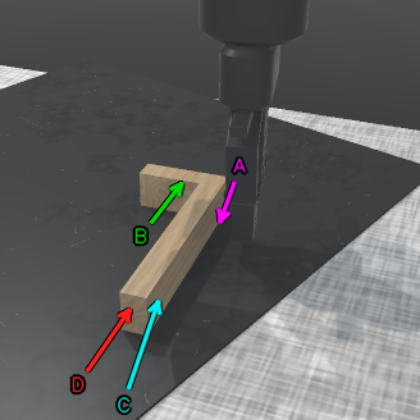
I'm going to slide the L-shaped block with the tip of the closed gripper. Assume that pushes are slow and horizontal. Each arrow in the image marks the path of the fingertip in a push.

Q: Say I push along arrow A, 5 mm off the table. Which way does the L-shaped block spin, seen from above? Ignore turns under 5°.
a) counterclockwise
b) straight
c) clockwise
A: c
